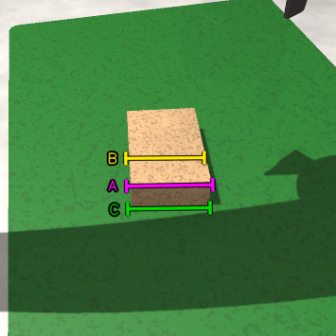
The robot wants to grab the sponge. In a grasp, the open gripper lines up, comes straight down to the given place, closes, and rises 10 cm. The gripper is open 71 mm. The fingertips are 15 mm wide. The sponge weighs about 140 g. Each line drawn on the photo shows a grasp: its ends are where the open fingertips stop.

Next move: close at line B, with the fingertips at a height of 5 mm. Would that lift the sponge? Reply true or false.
true
